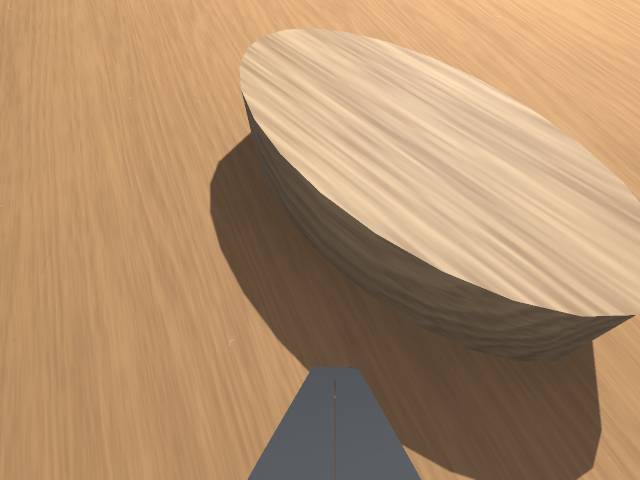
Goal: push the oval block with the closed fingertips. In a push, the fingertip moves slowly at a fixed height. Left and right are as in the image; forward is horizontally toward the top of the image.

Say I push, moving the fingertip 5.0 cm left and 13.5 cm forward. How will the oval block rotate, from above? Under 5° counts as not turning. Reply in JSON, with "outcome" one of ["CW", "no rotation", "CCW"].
{"outcome": "no rotation"}

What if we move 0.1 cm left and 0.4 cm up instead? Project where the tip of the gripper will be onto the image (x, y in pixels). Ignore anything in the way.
(331, 369)

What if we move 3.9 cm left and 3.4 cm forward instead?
(231, 282)
